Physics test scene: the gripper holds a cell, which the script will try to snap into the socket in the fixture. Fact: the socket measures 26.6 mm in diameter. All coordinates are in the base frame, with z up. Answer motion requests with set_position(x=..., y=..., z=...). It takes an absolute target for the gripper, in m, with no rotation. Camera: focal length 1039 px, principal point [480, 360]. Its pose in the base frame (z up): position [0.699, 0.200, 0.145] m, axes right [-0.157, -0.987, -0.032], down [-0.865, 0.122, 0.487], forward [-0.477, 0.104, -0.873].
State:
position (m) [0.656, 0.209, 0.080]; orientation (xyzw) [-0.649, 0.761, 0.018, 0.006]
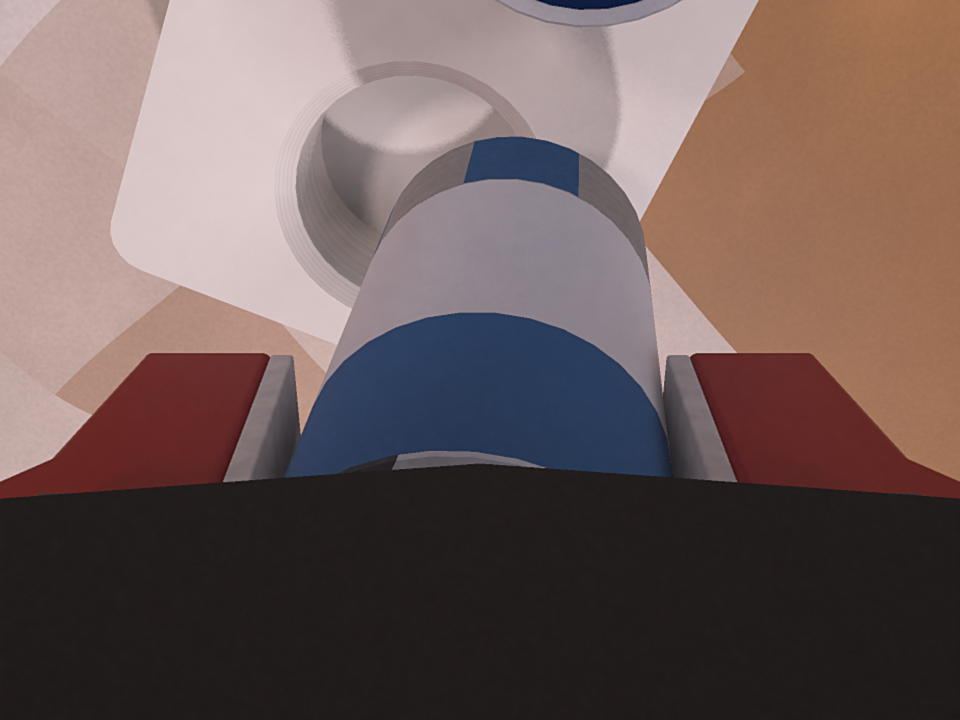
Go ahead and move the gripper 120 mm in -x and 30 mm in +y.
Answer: set_position(x=0.536, y=0.239, z=0.080)
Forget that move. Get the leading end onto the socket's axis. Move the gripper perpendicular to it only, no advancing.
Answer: set_position(x=0.659, y=0.220, z=0.080)
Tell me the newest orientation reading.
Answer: [-0.649, 0.761, 0.018, 0.006]
